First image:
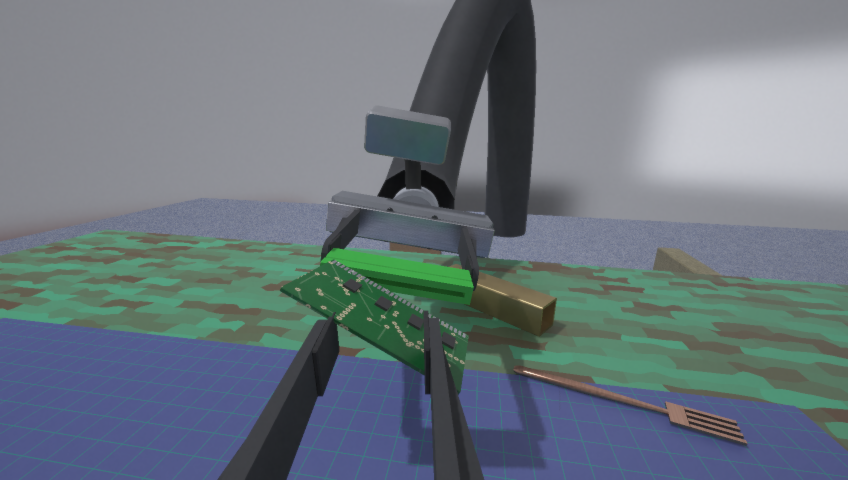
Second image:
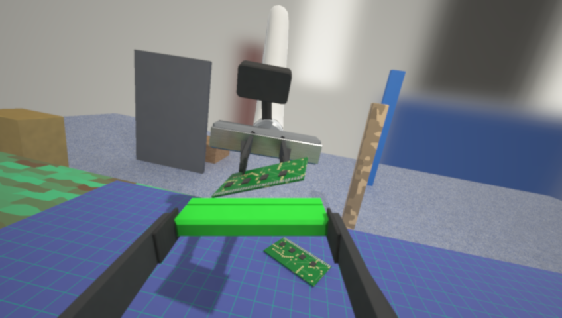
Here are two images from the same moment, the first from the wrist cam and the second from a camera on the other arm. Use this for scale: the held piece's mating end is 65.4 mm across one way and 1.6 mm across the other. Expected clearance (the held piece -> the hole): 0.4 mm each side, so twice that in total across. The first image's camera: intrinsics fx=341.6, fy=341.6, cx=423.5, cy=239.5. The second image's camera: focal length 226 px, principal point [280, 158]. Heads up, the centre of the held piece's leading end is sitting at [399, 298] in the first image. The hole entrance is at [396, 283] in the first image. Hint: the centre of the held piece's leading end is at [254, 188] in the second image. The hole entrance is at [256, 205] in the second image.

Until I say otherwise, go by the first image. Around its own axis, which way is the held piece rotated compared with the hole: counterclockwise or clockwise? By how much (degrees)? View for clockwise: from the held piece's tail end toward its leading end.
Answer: 16.9° clockwise

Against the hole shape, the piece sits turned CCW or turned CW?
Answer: CW

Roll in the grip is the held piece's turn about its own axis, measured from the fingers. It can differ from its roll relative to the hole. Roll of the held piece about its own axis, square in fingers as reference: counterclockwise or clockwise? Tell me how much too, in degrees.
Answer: 27.8° clockwise

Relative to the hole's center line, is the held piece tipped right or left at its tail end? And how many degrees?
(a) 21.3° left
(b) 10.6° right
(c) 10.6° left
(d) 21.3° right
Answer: c

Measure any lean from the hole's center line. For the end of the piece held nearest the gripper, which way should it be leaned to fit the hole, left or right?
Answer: right

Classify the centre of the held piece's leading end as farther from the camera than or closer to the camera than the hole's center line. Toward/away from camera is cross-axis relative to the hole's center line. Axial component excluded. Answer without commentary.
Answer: Closer

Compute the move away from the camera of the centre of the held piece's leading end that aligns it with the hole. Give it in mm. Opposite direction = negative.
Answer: +2.2

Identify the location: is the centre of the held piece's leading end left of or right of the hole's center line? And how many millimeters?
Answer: 2.8 mm right

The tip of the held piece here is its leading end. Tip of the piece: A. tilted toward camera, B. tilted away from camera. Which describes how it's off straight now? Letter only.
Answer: B

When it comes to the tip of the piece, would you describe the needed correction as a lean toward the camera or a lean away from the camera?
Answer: Toward

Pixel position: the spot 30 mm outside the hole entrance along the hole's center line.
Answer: [388, 314]

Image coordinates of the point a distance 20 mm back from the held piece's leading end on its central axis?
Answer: [384, 316]

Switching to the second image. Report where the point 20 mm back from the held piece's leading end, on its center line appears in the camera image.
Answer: [262, 176]

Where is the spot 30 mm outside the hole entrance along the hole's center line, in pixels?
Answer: [261, 184]

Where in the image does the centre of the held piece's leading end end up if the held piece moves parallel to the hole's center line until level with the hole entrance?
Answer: [251, 202]

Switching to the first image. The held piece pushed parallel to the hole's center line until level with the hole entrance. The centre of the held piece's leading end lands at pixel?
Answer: [402, 281]

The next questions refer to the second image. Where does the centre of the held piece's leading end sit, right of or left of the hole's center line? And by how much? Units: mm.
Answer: 3.4 mm left

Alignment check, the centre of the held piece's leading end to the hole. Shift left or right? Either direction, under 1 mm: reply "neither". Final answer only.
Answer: Right
